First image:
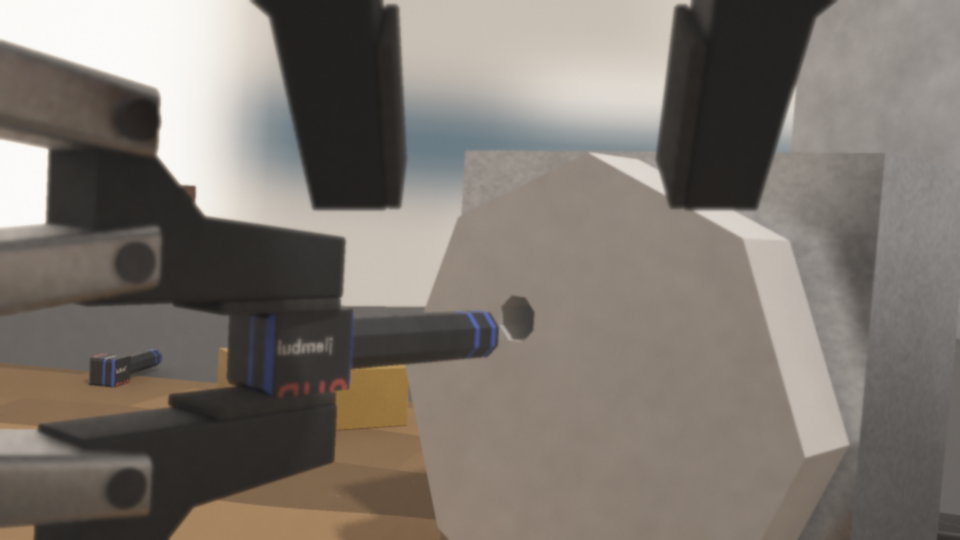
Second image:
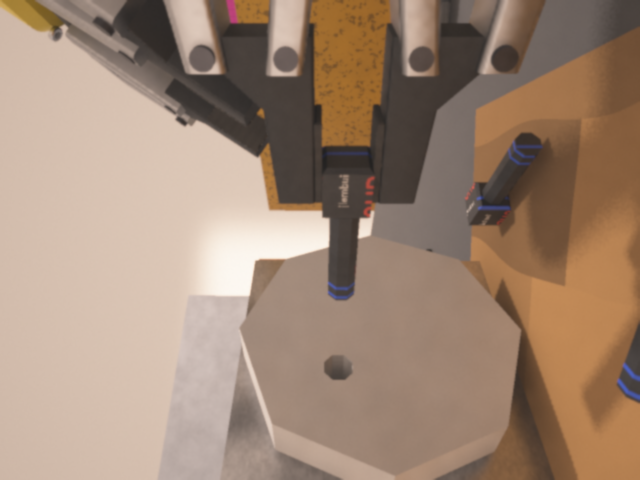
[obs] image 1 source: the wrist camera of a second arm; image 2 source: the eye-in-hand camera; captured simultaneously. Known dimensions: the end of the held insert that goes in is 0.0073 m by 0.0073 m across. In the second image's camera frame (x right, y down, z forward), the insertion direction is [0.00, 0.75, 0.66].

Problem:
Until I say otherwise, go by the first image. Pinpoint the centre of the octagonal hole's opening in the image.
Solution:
[516, 318]

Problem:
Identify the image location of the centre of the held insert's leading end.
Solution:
[482, 333]

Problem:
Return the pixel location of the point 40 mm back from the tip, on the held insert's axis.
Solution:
[273, 347]

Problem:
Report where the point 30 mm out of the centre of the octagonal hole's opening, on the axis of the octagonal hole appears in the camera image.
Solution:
[394, 324]

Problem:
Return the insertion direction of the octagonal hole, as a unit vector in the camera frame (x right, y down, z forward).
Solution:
[0.70, 0.00, 0.72]

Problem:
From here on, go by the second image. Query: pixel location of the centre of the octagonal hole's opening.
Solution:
[338, 367]

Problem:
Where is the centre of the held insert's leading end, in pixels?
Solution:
[340, 290]

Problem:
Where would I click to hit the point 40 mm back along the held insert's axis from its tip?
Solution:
[346, 172]

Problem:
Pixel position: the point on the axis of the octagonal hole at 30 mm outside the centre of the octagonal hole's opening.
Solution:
[341, 299]

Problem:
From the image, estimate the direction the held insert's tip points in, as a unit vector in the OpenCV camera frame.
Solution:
[0.00, 0.75, 0.67]

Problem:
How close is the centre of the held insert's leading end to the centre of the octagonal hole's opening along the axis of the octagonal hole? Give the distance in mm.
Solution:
20.8 mm

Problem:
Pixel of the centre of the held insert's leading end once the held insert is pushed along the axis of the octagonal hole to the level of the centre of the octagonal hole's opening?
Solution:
[338, 335]

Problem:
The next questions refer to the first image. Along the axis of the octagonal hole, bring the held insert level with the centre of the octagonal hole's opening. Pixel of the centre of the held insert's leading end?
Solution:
[563, 328]

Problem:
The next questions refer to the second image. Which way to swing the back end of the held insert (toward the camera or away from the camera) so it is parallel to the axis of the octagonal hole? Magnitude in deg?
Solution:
0°

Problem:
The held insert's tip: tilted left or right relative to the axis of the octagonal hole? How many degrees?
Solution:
0°

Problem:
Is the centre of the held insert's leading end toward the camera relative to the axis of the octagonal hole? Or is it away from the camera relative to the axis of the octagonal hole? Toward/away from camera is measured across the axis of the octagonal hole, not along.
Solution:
away

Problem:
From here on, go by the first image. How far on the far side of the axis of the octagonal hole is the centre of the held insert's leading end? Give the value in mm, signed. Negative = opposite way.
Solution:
-11.0

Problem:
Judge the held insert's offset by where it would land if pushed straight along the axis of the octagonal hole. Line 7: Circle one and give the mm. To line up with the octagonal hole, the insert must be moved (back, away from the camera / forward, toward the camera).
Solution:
Back, away from the camera, 11.0 mm

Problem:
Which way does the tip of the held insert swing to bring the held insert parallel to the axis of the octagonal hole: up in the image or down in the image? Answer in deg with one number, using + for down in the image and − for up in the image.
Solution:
0
